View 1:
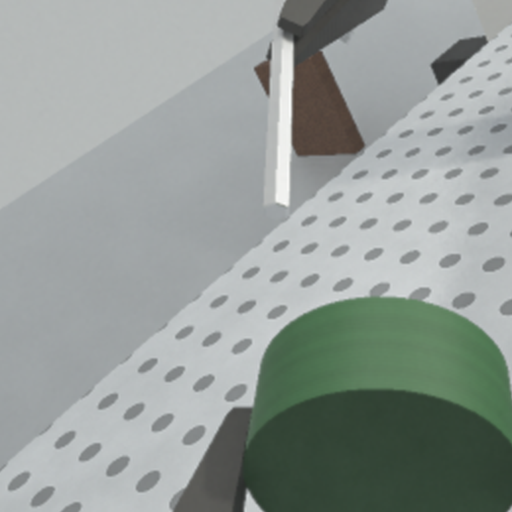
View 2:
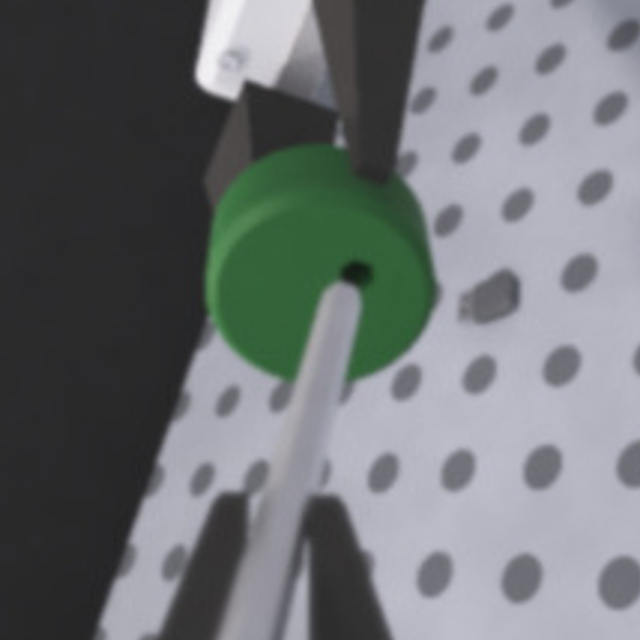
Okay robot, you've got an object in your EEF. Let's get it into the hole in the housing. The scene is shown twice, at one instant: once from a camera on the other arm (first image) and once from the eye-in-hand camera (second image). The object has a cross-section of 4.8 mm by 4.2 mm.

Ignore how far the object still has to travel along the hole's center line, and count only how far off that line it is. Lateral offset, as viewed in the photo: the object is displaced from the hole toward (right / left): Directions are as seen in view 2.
Left

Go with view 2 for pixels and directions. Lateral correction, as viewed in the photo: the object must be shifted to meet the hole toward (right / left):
Right

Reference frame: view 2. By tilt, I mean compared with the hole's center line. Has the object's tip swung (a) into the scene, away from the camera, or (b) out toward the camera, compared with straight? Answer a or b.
a

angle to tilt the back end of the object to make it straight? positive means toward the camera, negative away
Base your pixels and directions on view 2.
-9°

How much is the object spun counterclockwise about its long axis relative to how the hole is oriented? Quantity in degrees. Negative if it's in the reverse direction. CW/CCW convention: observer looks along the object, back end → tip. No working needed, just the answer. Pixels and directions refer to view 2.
4

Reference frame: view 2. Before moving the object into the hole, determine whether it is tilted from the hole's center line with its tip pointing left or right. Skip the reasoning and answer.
Right

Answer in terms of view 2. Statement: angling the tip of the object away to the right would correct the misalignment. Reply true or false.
false

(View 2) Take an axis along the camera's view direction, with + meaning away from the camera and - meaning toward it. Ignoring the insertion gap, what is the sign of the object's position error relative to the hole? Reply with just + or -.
-

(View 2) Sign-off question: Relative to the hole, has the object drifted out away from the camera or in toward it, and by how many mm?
In toward the camera, 15 mm

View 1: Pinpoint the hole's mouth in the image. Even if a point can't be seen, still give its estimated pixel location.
(345, 391)

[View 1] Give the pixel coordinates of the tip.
(275, 212)

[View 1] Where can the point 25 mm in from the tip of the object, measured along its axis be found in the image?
(280, 108)

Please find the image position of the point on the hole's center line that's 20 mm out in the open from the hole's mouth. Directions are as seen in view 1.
(352, 290)

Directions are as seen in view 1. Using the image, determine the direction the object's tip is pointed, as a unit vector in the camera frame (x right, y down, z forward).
[0.04, 0.71, -0.71]

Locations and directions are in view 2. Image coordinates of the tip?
(342, 298)

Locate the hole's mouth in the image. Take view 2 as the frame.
(356, 276)

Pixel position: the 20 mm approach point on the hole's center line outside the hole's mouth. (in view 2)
(362, 357)

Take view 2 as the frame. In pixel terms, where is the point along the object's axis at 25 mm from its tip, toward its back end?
(314, 401)

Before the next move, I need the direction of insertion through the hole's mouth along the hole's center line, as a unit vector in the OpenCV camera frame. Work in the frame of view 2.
[0.04, -0.42, 0.91]

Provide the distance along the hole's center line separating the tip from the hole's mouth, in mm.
29

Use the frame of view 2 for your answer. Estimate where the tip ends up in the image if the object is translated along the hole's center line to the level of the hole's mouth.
(336, 183)

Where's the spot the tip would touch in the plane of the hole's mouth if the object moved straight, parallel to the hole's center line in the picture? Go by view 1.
(249, 348)
